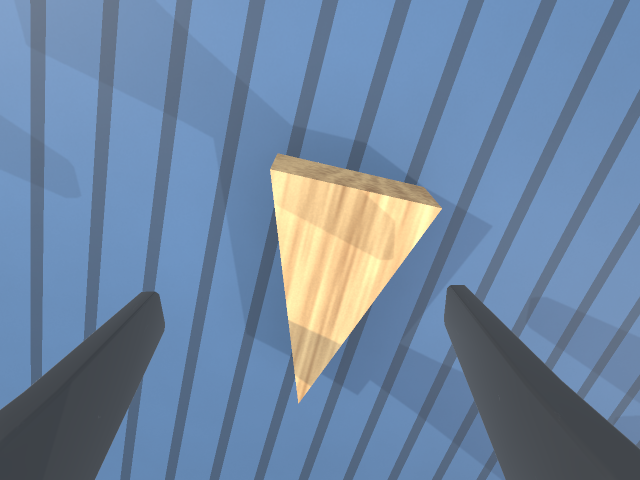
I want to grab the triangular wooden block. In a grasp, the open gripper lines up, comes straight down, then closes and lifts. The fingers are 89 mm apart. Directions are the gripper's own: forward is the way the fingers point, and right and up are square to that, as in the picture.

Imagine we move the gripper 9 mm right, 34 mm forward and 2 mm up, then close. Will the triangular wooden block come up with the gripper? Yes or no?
Yes

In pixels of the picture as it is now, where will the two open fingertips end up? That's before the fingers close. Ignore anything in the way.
[213, 257] and [443, 252]

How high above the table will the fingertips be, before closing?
12 mm
